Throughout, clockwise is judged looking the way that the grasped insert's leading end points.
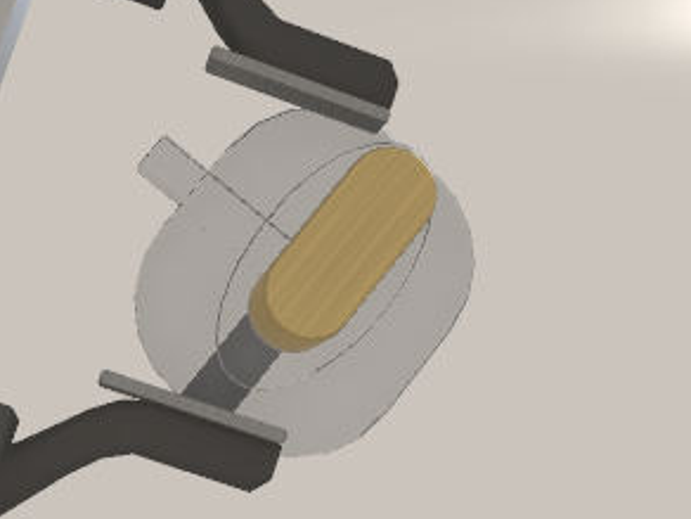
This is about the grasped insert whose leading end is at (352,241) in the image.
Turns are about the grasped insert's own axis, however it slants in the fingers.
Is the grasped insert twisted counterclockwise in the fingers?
Yes
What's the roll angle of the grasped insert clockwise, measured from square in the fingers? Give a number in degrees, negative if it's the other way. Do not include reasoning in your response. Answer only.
-21
